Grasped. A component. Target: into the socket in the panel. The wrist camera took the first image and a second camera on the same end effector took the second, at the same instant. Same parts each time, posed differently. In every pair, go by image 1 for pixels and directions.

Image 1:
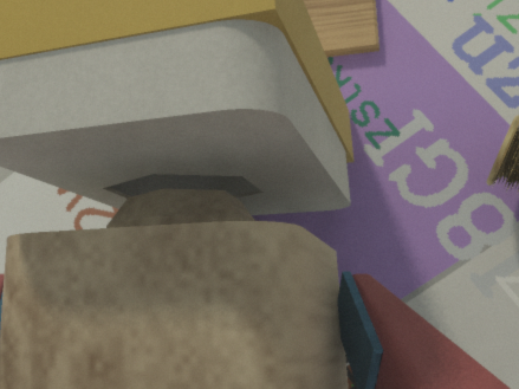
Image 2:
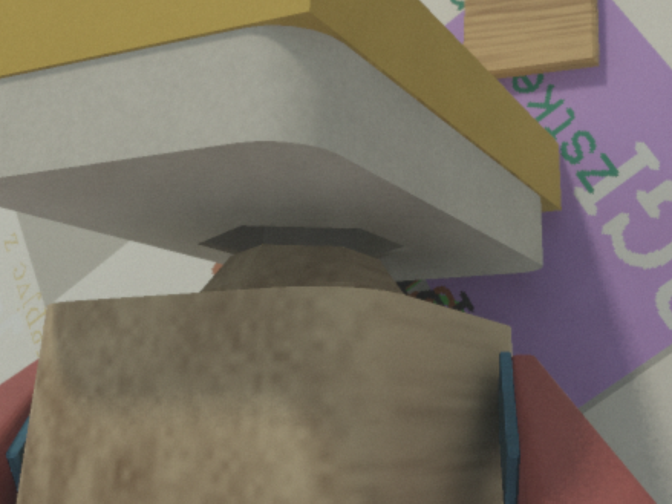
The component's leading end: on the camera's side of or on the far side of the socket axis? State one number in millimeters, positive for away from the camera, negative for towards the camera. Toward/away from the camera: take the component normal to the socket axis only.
0
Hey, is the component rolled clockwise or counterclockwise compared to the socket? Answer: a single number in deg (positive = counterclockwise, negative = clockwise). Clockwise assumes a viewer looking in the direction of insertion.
0
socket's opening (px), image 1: (184, 190)

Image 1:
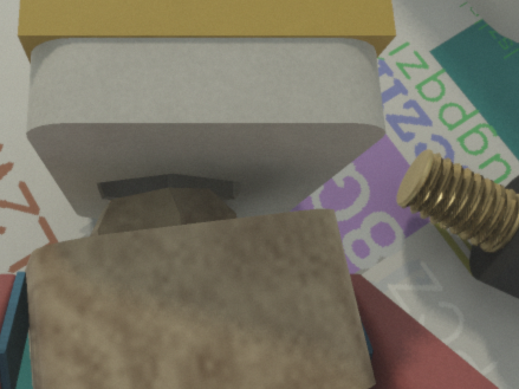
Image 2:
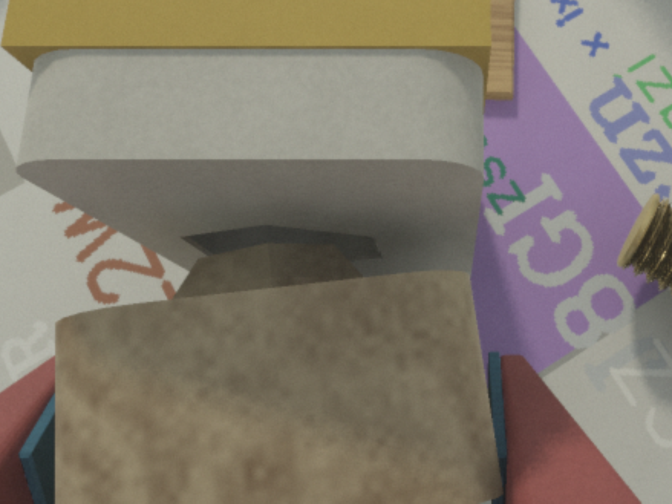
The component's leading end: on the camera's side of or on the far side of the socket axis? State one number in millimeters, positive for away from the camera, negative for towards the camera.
0
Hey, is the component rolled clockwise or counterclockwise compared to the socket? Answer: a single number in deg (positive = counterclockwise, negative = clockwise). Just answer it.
-12
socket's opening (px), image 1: (170, 191)
